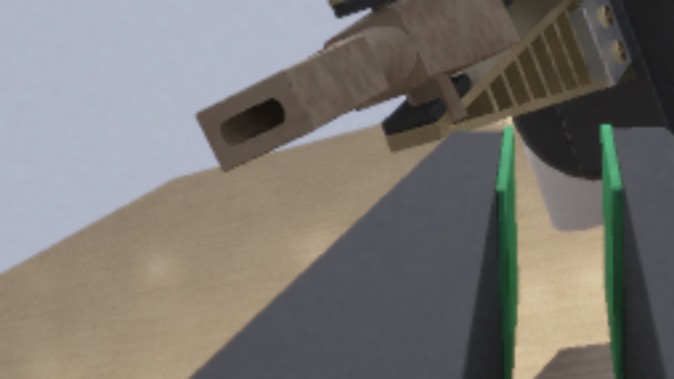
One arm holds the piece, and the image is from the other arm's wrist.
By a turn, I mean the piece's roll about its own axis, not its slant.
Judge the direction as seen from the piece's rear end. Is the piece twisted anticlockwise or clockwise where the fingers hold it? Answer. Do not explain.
clockwise
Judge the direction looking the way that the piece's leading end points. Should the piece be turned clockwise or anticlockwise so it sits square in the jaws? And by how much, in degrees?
anticlockwise, 7°
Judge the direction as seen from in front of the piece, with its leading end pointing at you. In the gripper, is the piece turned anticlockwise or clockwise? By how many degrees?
anticlockwise, 7°
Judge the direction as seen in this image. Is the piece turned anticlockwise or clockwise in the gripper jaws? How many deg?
anticlockwise, 7°
